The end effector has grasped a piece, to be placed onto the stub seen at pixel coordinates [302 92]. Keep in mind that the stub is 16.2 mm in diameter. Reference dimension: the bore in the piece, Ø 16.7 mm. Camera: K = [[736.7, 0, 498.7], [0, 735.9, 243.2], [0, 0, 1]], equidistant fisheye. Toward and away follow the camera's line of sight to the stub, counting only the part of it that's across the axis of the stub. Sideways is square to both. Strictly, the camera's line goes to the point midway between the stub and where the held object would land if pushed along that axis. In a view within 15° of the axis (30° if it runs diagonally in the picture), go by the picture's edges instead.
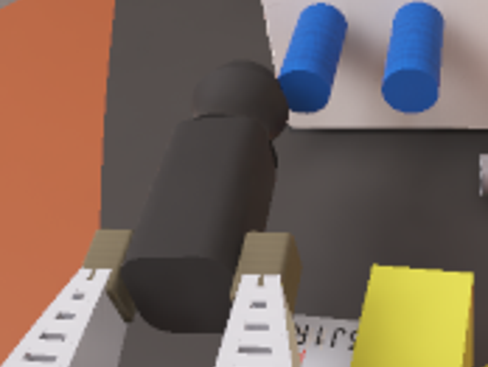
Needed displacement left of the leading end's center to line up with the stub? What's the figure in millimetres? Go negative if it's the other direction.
-15.7
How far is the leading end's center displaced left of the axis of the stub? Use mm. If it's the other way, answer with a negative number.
15.7
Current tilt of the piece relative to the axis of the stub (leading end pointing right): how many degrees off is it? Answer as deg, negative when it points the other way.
-1
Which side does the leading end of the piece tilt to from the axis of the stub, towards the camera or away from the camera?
away
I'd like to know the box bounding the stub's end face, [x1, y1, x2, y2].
[274, 69, 330, 114]
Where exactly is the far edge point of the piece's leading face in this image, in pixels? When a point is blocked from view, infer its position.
(237, 118)
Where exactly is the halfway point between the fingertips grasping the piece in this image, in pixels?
(196, 248)
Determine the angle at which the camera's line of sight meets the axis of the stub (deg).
40 degrees
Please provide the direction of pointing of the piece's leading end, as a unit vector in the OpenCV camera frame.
[-0.07, -0.73, 0.68]
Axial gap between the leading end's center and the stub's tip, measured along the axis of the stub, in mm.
0.9 mm
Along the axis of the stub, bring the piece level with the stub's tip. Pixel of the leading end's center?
(246, 88)
